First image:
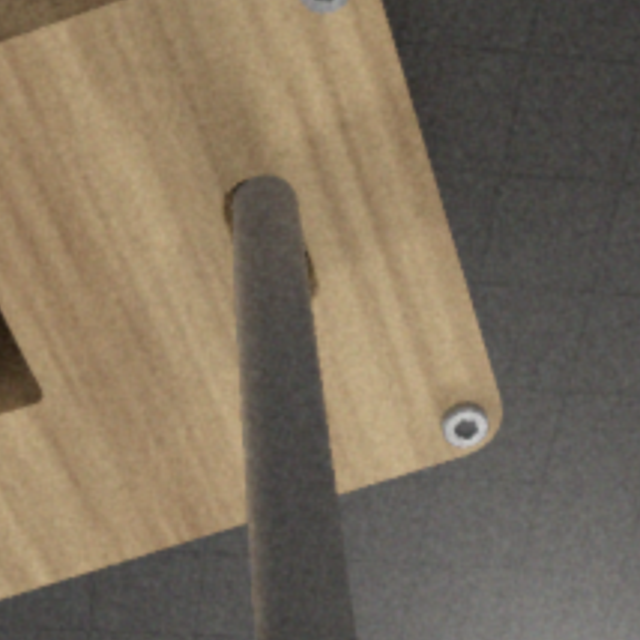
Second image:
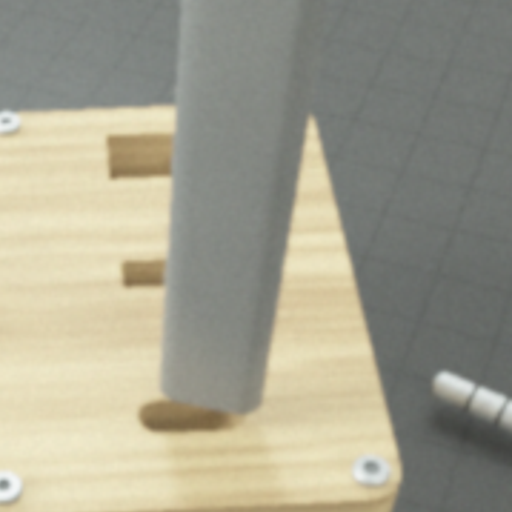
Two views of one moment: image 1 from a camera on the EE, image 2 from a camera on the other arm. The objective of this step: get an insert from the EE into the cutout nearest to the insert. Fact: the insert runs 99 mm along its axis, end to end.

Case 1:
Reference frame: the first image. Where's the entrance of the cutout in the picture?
(271, 247)
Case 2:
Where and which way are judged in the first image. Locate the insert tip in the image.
(265, 247)
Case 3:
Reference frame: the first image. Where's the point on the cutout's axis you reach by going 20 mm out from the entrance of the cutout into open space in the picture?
(283, 331)
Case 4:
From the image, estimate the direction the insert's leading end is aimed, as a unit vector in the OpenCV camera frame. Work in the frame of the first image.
[-0.07, -0.59, 0.81]
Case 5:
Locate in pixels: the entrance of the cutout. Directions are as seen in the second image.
(191, 414)
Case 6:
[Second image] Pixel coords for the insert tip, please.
(210, 392)
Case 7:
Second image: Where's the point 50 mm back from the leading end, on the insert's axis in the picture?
(238, 140)
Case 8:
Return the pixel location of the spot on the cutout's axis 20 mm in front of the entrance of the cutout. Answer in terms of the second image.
(196, 332)
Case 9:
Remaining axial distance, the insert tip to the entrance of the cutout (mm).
5.4 mm
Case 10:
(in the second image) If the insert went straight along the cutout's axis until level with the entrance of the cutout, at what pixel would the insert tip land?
(208, 413)
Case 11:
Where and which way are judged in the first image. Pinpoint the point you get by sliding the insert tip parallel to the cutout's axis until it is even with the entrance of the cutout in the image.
(262, 226)
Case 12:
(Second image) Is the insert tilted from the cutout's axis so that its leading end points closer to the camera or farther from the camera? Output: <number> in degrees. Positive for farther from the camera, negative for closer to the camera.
-1
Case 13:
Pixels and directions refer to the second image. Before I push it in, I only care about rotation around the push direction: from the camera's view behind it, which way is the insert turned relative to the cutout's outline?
Clockwise
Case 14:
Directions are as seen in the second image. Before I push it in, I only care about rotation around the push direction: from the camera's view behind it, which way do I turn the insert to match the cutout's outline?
Counterclockwise
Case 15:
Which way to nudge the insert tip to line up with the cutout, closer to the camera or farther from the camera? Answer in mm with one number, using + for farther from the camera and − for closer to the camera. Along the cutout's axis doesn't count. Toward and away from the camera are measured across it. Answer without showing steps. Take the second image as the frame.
-0.5
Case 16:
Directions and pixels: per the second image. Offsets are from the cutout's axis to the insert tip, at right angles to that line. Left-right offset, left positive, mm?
-3.1 mm
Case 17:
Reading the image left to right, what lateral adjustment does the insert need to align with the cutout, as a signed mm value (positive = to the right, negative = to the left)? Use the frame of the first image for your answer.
+0.6 mm
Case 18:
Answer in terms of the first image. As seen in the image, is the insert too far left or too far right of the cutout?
Too far left
